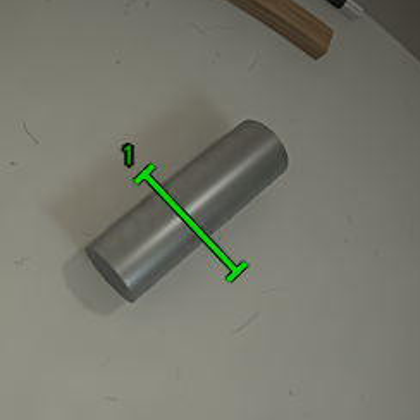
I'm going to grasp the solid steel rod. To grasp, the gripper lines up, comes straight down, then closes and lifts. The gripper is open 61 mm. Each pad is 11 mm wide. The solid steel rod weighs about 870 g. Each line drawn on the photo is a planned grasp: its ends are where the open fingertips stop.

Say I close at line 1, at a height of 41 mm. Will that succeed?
No
